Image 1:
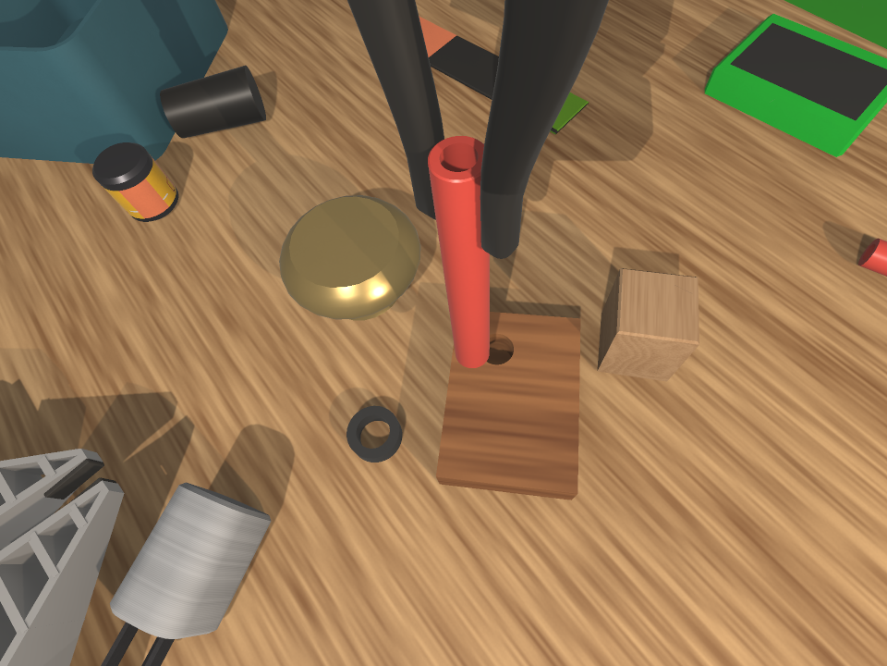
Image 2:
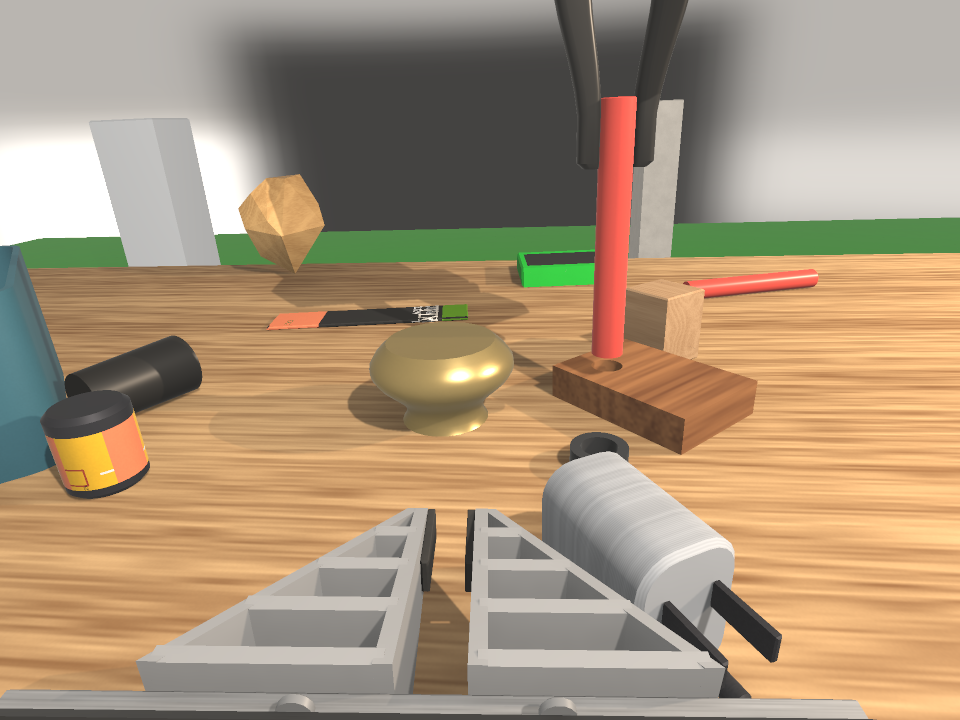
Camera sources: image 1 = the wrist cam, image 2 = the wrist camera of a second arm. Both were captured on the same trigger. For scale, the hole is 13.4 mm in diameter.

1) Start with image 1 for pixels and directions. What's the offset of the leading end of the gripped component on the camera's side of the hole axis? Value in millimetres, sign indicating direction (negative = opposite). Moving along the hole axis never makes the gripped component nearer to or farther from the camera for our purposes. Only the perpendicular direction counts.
6
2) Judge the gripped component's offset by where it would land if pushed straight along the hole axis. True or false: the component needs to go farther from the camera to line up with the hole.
True
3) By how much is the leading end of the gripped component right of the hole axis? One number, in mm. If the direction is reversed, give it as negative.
-9
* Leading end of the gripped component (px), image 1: (472, 352)
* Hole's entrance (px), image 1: (496, 349)
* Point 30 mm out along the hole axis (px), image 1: (497, 312)
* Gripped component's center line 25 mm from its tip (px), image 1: (470, 321)
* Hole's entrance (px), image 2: (606, 365)
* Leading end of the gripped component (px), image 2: (606, 352)
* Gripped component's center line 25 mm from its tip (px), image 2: (609, 294)
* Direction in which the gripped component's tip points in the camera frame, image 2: [0.04, 0.92, 0.38]
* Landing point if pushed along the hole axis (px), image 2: (605, 375)
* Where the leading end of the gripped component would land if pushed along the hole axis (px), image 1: (473, 363)
